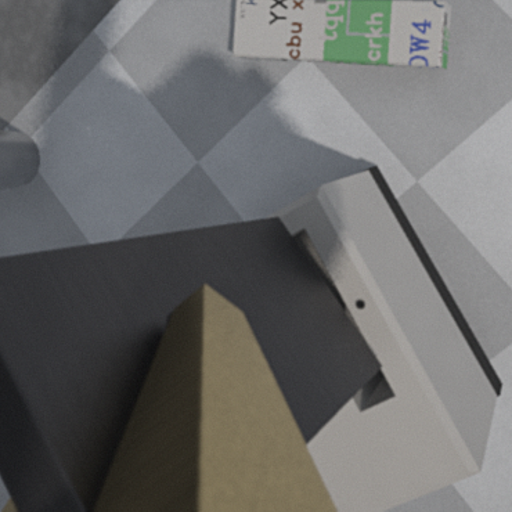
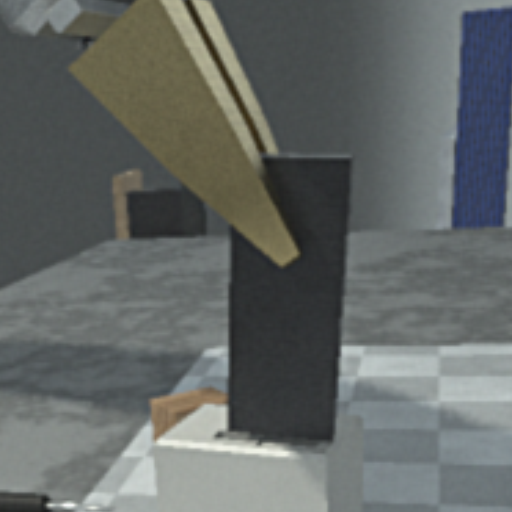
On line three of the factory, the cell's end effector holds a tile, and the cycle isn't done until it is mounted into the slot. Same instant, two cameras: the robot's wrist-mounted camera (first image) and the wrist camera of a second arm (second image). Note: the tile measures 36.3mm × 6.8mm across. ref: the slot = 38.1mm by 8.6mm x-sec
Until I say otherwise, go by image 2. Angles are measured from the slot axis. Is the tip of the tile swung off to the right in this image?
No.
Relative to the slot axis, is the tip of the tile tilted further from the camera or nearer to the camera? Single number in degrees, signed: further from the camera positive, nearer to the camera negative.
+3.1
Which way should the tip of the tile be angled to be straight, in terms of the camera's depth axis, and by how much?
Toward the camera, 3.1°
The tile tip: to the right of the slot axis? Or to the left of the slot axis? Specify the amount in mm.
5 mm right
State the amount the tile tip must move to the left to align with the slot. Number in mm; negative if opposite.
+5
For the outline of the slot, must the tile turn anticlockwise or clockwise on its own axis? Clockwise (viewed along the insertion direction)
Clockwise
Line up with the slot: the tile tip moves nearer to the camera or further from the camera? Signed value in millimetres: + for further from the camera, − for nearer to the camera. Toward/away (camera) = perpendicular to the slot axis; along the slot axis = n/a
+2
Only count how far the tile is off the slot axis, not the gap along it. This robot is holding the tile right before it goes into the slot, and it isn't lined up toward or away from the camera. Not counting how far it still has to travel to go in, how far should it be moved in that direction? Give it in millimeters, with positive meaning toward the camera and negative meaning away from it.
-2 mm
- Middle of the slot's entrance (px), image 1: (331, 318)
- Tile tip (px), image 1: (316, 297)
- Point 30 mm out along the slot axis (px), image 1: (282, 364)
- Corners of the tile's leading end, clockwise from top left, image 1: (255, 235), (278, 216), (383, 365), (356, 384)
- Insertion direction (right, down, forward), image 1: [0.37, 0.00, 0.93]
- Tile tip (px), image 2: (280, 433)
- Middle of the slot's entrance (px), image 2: (266, 438)
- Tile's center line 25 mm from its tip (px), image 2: (283, 363)
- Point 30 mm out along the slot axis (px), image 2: (263, 353)
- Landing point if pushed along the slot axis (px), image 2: (280, 439)
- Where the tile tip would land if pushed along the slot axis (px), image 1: (320, 295)
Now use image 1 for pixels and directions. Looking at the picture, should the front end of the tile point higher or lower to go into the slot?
higher
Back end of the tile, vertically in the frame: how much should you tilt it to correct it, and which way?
4.5°, down
